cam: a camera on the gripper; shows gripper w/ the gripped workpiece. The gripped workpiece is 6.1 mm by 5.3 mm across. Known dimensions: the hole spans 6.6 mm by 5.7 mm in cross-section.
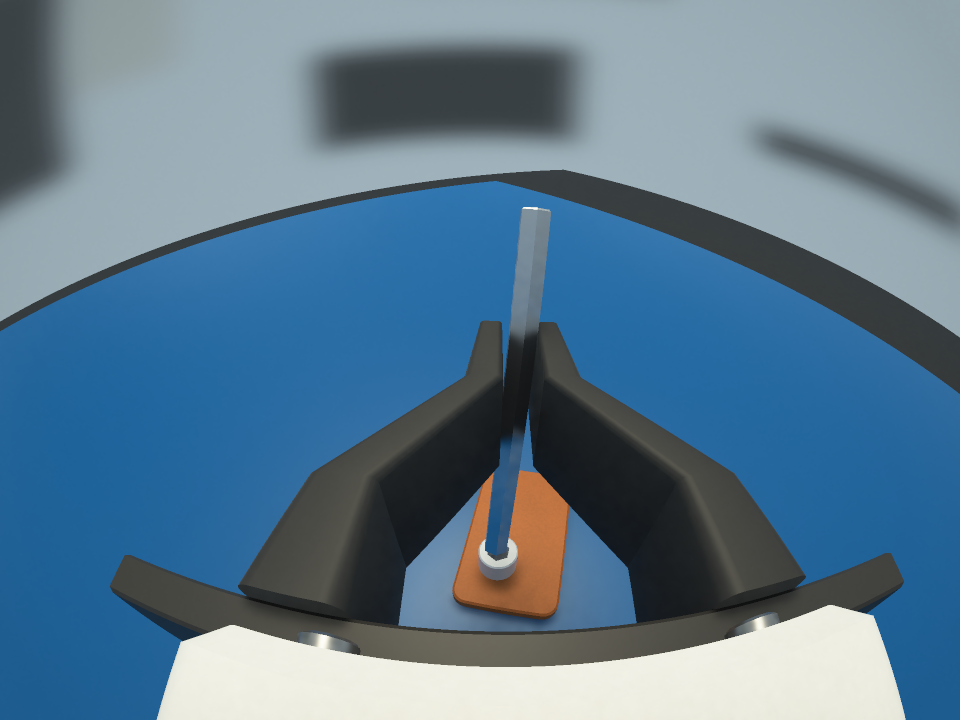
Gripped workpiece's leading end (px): (495, 548)
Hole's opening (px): (498, 551)
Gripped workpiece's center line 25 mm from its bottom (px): (506, 467)
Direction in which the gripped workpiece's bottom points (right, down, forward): [-0.08, 0.95, 0.31]
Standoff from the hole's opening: 10.7 mm
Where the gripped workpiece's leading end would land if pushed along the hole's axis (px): (494, 566)
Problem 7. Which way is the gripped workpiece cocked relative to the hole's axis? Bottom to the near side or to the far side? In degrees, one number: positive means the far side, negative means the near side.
-18
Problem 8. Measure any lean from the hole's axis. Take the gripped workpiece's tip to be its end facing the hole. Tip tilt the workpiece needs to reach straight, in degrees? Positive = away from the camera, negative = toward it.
+18°
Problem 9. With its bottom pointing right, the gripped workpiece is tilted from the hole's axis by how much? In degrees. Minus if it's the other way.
-3
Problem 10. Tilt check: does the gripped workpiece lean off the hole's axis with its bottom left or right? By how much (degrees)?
3° left
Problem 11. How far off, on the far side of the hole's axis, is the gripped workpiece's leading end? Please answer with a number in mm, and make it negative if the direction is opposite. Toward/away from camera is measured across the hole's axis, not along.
-4.9
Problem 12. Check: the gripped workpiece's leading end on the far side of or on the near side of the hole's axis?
Near side
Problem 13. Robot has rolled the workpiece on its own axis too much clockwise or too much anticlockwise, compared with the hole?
anticlockwise
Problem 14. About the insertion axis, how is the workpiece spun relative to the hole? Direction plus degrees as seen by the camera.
CCW 11°
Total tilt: 18°
